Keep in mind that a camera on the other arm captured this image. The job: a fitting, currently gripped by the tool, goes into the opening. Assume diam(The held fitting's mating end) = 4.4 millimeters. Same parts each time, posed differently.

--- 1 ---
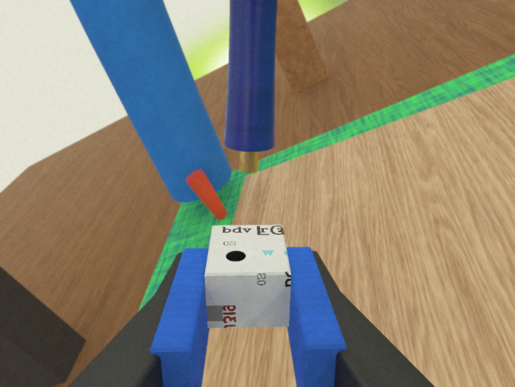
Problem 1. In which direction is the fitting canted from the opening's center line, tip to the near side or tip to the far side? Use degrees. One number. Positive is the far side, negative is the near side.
+1.4
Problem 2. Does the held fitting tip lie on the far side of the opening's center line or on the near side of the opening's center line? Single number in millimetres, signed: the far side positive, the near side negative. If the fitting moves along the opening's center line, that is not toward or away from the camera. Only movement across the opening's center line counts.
+0.7
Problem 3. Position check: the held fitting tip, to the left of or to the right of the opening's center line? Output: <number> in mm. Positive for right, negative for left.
+3.5
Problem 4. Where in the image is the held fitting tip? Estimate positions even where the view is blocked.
(248, 170)
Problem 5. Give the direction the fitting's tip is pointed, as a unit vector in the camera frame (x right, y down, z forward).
[-0.04, 0.91, 0.42]

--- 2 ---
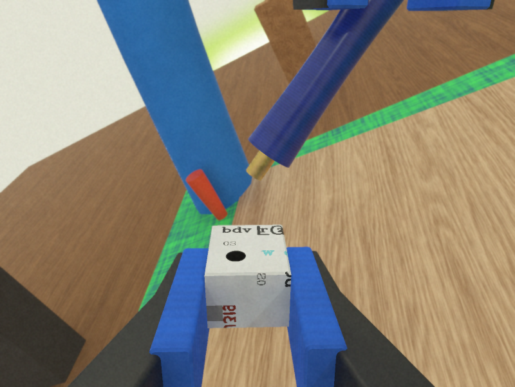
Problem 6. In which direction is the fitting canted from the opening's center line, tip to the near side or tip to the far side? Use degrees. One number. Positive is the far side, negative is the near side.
-6.4
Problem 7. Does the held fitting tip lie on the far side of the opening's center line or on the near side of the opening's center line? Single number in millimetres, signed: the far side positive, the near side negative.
+0.8
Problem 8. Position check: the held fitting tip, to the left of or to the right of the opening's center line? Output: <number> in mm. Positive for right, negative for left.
+4.6
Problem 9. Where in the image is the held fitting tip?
(253, 175)
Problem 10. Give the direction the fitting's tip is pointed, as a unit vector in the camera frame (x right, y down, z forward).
[-0.56, 0.80, 0.23]

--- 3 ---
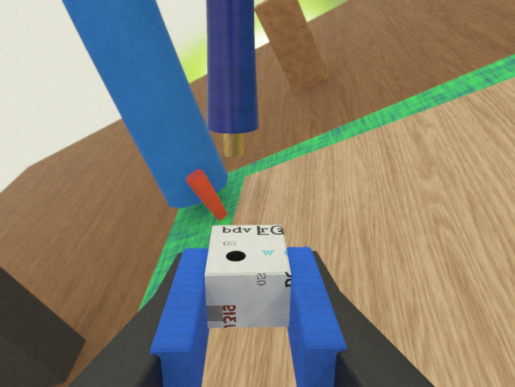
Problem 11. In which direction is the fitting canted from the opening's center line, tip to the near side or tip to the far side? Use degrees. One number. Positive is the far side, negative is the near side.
0.0
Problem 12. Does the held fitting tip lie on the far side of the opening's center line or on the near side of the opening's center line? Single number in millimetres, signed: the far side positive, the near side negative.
0.0
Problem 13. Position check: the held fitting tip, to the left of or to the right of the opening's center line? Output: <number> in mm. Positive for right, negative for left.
0.0
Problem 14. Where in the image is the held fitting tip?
(233, 154)
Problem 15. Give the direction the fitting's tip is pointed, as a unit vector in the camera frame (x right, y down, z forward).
[0.00, 0.92, 0.40]

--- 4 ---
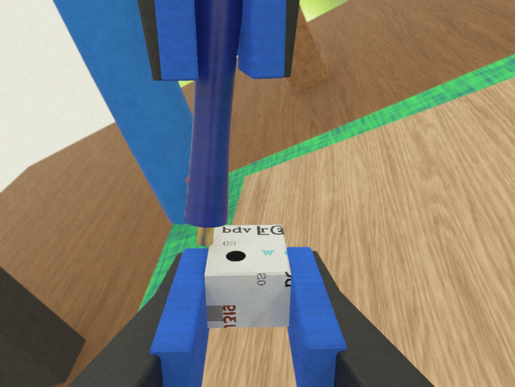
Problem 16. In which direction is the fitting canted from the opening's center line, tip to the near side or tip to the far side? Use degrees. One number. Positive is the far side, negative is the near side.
-8.9
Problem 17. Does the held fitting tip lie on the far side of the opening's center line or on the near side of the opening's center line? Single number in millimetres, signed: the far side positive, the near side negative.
+6.3
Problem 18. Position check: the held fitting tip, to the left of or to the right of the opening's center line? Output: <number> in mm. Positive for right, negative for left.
-8.0
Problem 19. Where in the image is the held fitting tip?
(204, 243)
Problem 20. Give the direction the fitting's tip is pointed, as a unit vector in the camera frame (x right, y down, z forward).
[-0.09, 0.97, 0.25]

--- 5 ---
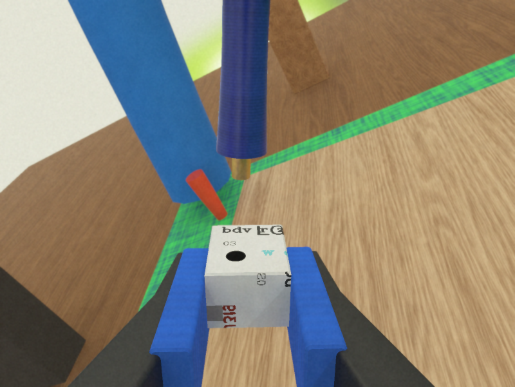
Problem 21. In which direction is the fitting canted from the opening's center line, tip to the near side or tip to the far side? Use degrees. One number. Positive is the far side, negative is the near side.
+0.4
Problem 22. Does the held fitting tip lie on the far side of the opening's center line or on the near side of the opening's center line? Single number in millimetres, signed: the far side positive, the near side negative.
+0.4
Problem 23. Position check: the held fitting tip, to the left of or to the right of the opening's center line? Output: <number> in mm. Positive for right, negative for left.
+1.6
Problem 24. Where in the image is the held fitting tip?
(240, 176)
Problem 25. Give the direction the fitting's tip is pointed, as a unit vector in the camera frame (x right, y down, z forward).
[-0.05, 0.91, 0.41]

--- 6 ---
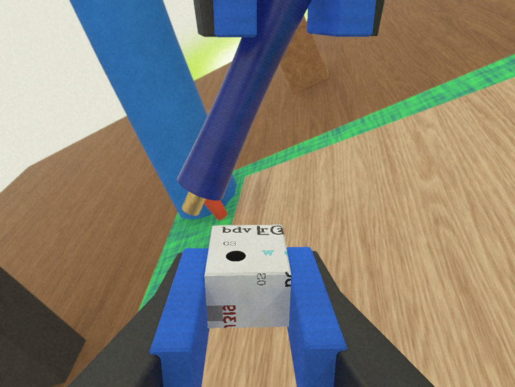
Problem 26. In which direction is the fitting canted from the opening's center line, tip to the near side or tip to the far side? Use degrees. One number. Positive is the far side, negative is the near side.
-2.2
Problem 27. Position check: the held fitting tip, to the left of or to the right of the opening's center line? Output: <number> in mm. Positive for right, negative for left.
-10.7
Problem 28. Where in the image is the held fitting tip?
(190, 211)
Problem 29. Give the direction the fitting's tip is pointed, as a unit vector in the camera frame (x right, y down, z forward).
[-0.42, 0.86, 0.28]

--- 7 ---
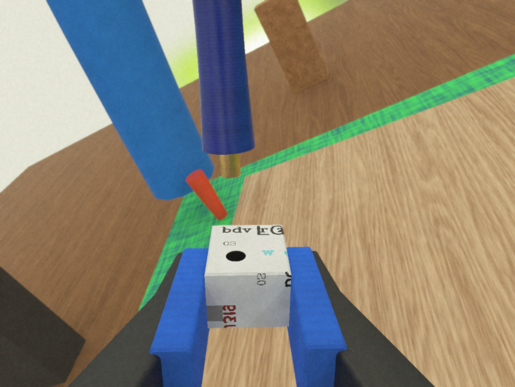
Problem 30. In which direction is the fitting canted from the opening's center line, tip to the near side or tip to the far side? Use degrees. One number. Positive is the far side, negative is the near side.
-2.3
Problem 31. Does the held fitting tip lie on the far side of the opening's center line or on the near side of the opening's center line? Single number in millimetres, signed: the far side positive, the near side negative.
-3.2
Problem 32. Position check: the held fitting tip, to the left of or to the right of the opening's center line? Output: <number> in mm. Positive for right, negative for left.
-0.7
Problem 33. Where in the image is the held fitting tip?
(231, 175)
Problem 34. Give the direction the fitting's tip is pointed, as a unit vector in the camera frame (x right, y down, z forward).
[0.05, 0.93, 0.37]

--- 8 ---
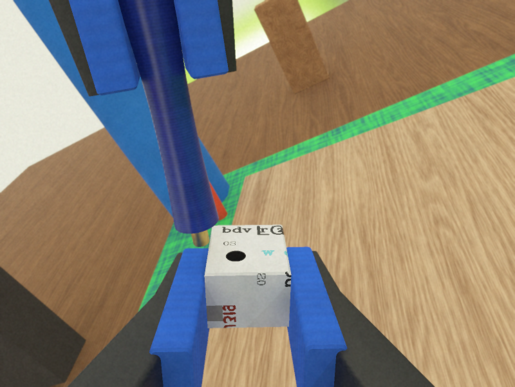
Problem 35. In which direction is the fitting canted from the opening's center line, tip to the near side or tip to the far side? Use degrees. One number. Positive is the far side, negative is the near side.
+0.9
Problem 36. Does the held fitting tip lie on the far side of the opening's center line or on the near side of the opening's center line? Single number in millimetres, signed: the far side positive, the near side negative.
+6.9
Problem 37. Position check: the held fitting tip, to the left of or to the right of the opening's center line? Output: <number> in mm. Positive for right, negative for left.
-8.8
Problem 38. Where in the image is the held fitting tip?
(201, 242)
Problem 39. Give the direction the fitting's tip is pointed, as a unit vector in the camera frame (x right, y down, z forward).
[0.13, 0.89, 0.43]
